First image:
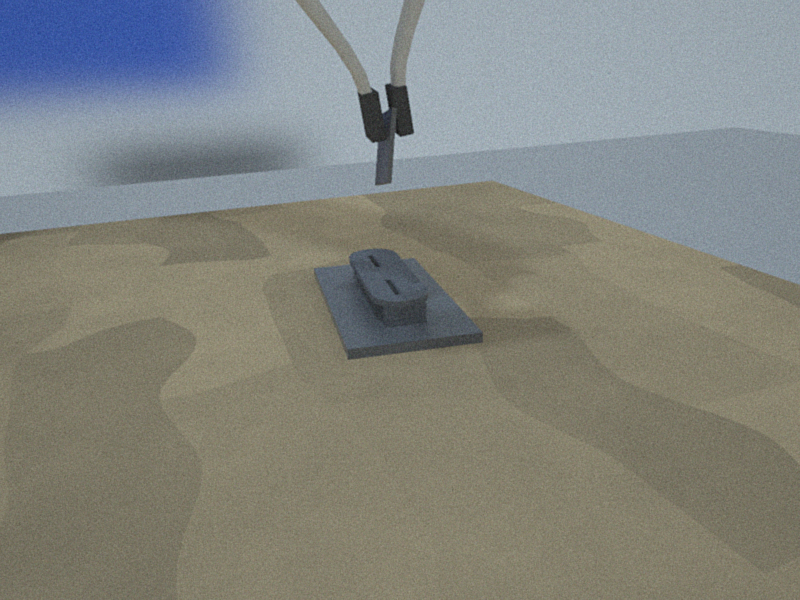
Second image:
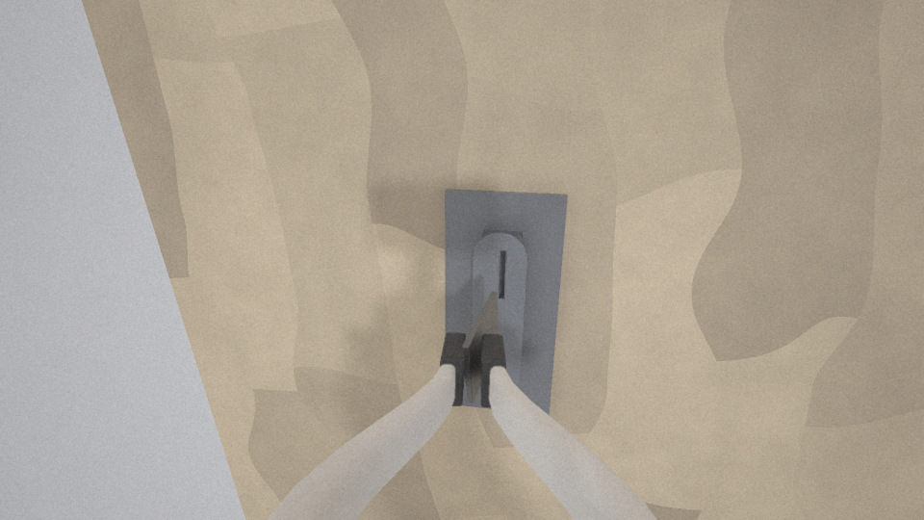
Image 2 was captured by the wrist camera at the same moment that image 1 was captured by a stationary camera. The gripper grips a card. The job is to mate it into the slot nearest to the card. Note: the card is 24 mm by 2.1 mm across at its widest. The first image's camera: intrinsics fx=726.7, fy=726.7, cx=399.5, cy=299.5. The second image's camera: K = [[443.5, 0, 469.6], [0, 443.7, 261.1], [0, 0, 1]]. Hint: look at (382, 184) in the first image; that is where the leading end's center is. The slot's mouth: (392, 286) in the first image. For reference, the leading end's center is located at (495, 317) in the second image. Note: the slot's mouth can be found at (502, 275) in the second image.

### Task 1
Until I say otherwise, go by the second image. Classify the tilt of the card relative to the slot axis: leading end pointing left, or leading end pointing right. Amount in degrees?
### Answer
Right, 6°
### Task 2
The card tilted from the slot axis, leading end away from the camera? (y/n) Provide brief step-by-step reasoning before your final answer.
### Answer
If it were straight, the card would be seen about 26° from end-on
It's seen about 40° from end-on
Its back end leans 40 - 26 = 14° away from the camera, so its leading end points toward the camera
Final answer: No
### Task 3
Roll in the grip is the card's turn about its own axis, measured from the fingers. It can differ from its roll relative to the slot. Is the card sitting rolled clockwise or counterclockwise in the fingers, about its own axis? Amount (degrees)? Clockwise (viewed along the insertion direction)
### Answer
Counterclockwise, 5°
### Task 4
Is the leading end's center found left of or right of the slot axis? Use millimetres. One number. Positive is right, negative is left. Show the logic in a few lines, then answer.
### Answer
Leading end at (495, 317), slot at (502, 275)
Gap along the axis ≈ 48.1 mm
Pushed straight in, it lands at (507, 275)
Its miss has a component of 4.9 px right
Scale that way ≈ 2.08 px/mm
Offset = 4.9 / 2.08 = 2.4 mm
Final answer: 2.4
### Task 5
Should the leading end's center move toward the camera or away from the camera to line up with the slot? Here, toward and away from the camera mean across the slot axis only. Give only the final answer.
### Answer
Away
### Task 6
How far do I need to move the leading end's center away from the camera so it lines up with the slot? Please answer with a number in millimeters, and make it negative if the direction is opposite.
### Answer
0.9
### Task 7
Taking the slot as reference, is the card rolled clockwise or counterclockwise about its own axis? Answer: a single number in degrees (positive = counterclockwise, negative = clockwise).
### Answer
1
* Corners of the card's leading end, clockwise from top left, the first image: (374, 185), (386, 182), (391, 183), (379, 185)
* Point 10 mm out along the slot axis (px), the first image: (391, 265)
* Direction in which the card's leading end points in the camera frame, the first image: [-0.07, 0.99, 0.09]
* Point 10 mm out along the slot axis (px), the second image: (499, 282)
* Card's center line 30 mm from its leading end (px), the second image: (469, 371)
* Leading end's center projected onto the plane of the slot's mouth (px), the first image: (387, 286)
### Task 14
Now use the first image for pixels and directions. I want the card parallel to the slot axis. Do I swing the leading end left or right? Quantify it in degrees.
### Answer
Right, 7°
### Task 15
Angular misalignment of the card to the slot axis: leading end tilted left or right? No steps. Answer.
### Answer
Left
